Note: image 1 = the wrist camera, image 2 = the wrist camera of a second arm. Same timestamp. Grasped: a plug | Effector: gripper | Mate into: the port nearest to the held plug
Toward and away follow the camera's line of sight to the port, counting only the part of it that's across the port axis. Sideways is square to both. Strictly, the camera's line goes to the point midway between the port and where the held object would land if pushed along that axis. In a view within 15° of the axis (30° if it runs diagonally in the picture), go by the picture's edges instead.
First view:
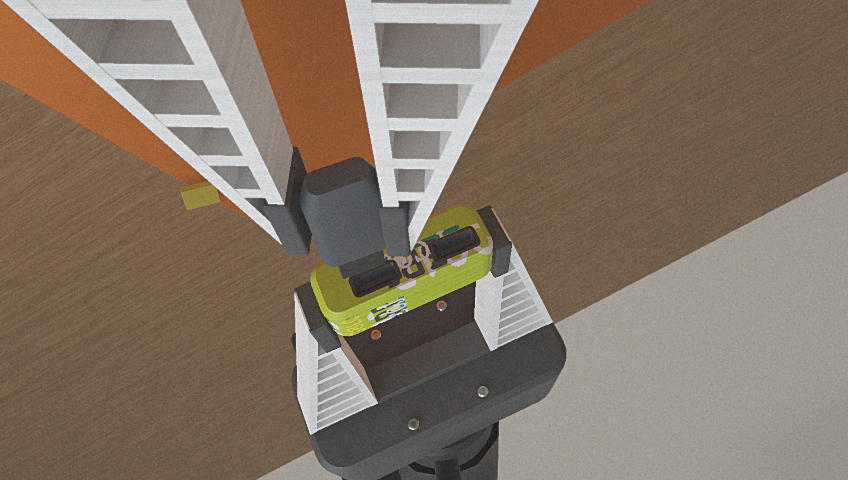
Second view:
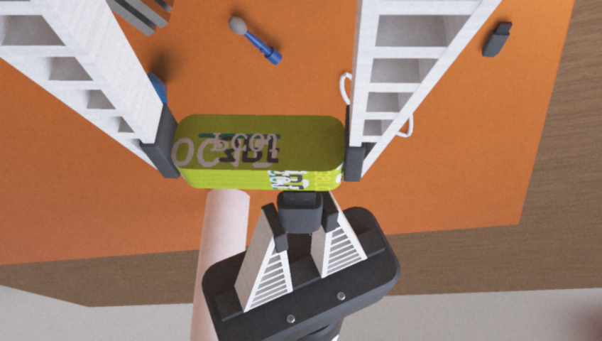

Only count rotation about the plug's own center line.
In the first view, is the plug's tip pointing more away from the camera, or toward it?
away

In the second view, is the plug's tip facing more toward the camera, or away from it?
toward

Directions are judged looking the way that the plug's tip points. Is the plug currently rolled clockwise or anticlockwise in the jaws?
anticlockwise
